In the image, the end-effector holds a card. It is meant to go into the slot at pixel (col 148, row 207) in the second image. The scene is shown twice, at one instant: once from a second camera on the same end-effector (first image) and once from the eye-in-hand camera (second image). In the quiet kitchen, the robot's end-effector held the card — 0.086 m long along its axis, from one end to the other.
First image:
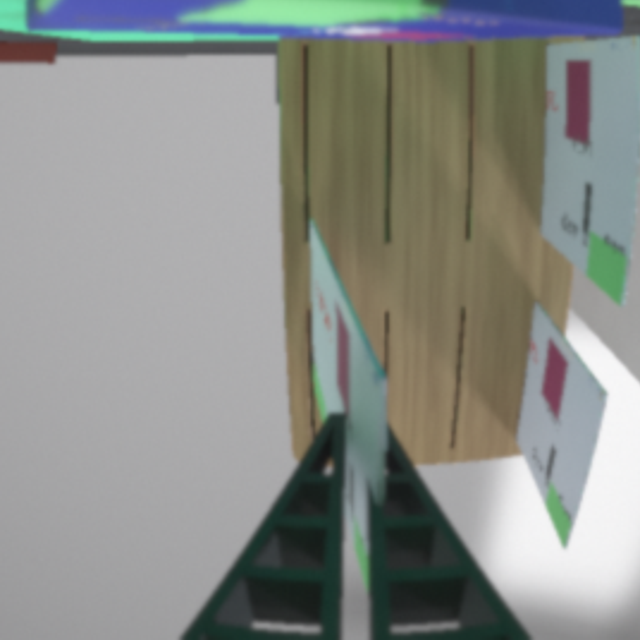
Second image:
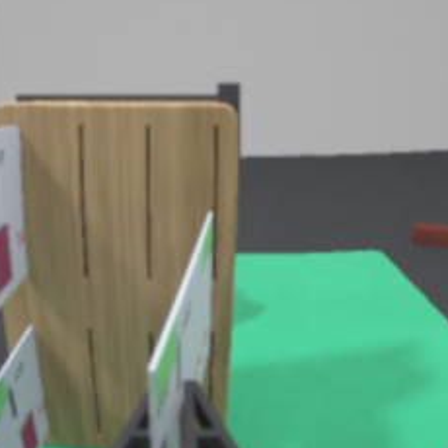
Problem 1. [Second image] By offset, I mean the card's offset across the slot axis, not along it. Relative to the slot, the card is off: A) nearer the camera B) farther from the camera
B

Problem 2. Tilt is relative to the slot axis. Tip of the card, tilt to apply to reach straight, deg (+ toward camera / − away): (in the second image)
-2°

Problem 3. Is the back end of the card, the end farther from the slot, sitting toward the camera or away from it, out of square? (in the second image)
Away from it

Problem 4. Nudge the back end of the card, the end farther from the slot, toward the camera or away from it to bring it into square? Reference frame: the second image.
Toward the camera

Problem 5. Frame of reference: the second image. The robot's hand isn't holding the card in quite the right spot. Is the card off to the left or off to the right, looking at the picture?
It's off to the right.

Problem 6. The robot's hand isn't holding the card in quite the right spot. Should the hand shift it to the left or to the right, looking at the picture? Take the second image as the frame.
It should shift it to the left.

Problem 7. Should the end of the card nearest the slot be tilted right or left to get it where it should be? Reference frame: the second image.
left
